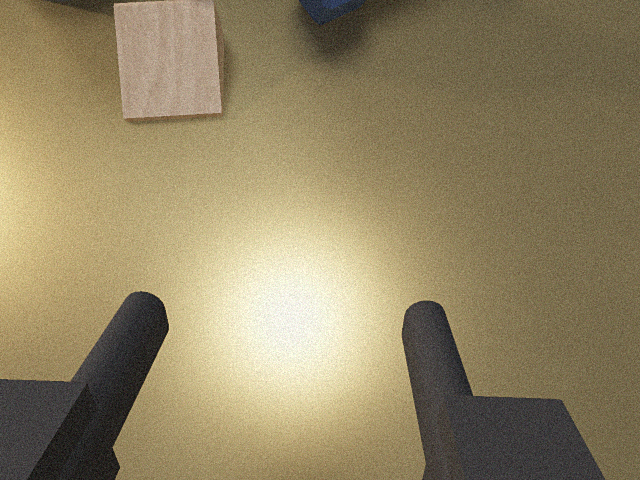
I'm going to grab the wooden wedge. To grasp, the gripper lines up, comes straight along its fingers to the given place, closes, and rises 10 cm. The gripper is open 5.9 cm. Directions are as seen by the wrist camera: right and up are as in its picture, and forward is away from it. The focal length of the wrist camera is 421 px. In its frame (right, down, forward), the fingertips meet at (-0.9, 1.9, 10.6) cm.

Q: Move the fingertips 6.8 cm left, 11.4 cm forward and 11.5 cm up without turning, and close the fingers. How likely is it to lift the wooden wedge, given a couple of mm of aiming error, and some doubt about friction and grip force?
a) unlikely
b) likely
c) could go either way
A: b

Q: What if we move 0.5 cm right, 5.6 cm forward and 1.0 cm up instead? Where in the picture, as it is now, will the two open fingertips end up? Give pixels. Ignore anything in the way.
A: (235, 260) and (387, 265)

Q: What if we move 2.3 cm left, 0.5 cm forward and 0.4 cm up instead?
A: (90, 293) and (312, 300)
